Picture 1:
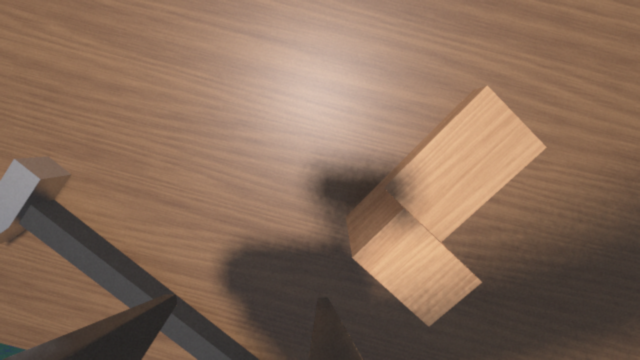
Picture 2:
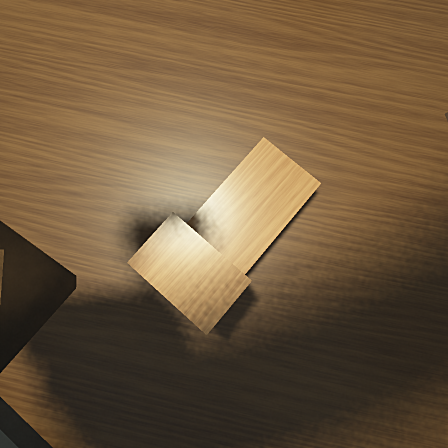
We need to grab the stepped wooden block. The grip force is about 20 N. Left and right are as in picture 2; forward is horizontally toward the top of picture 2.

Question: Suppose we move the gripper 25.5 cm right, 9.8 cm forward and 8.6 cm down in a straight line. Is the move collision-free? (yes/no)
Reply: no
